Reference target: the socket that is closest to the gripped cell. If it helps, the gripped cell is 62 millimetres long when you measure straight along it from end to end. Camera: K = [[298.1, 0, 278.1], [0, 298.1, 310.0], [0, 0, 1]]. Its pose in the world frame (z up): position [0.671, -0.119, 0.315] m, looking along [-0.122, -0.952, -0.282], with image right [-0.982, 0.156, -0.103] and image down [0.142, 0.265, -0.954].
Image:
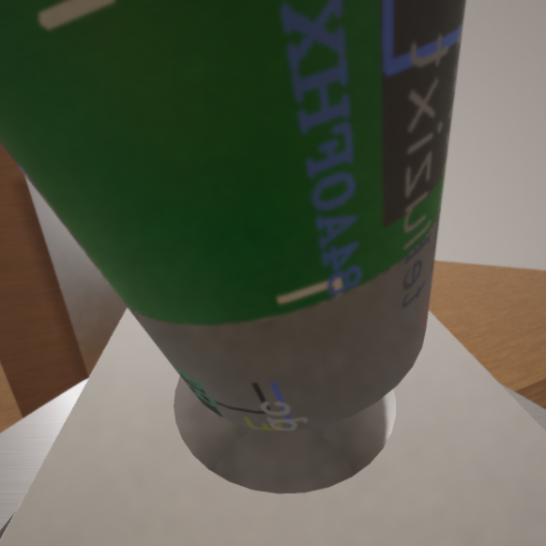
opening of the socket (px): [284, 380]
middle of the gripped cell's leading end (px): [294, 317]
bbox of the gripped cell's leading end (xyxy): [183, 252, 425, 431]
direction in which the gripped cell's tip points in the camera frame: [0.24, 0.73, 0.65]
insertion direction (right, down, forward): [0.00, 0.83, 0.56]
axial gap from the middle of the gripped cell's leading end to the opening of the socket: 13 mm
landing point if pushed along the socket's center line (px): [292, 381]
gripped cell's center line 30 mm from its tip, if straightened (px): [304, 24]
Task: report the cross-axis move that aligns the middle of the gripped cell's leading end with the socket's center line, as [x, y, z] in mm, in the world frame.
[1.3, -0.5, 0.2]
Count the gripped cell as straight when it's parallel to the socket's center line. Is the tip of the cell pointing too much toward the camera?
No
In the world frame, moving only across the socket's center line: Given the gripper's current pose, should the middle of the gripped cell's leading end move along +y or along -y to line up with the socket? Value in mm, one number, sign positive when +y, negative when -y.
0
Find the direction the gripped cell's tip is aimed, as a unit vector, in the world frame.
[-0.21, -0.39, -0.90]
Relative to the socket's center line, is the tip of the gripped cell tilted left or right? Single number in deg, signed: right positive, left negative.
13
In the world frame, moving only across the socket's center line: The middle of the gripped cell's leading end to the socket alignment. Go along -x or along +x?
+x
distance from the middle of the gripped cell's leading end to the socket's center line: 1 mm
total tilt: 16°
